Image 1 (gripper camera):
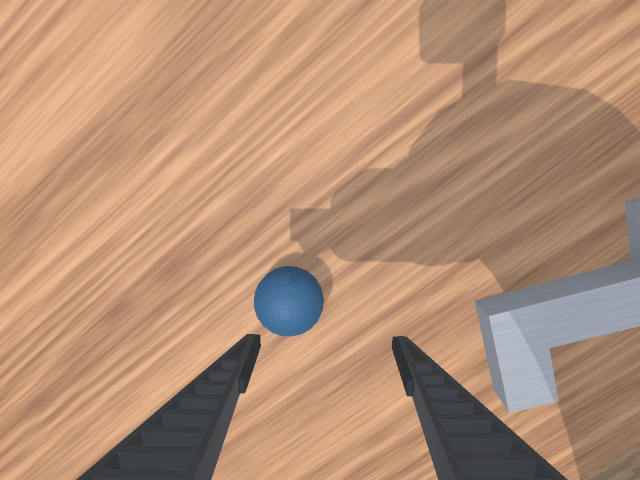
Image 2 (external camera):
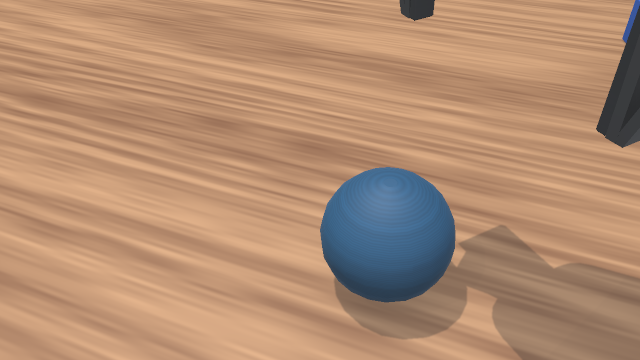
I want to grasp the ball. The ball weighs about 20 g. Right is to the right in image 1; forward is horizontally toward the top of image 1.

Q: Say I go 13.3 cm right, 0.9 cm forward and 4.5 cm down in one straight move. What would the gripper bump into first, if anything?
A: Nothing
